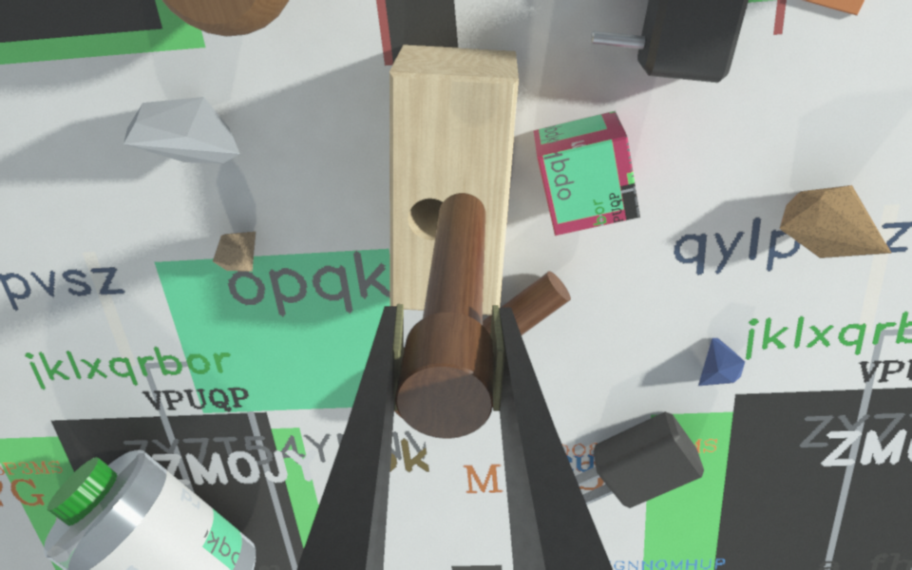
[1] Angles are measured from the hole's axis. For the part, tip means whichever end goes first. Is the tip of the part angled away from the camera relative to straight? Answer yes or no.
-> no
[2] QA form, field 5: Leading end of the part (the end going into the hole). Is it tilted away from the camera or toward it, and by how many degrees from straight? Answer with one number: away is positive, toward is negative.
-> -2.2°
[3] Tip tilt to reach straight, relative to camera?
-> 2.2° away from the camera.
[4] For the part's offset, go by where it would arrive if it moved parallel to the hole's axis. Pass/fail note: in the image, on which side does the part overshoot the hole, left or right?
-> Right
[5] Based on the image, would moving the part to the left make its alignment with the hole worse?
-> No
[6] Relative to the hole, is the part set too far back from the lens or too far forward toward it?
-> Too far forward toward the lens, 11.1 mm.
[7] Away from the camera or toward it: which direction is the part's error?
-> Toward the camera.
